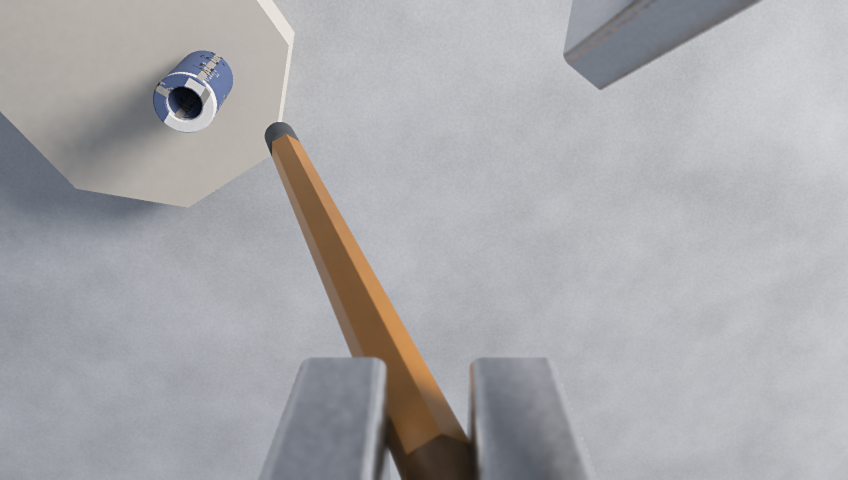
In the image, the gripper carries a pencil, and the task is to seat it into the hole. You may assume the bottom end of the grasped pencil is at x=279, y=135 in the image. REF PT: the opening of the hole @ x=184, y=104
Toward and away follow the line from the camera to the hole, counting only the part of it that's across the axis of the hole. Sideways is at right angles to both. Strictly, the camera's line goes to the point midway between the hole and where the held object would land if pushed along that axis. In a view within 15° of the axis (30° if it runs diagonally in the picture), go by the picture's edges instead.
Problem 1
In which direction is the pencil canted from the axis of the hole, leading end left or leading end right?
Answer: left
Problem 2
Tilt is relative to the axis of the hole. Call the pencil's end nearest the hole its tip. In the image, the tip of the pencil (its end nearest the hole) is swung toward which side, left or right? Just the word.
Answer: left
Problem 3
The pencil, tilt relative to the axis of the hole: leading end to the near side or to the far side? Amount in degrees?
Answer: 10 deg to the far side
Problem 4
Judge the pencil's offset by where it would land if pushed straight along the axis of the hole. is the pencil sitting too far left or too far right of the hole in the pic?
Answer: too far right
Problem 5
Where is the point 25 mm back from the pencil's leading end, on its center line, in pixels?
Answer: x=294, y=166
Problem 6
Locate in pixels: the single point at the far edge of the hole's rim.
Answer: x=176, y=118
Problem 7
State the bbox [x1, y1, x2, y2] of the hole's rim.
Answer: [166, 87, 201, 121]
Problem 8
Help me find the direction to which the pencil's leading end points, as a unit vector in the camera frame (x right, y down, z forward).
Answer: [-0.32, -0.40, 0.86]
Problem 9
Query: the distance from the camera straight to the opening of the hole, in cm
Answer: 18.6 cm
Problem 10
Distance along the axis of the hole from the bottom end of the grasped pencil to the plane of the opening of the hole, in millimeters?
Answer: 17.9 mm
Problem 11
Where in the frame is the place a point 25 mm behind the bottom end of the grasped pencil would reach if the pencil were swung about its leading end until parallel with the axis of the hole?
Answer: x=266, y=174
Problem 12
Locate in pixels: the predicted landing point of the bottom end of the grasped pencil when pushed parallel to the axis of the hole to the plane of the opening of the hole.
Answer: x=286, y=113
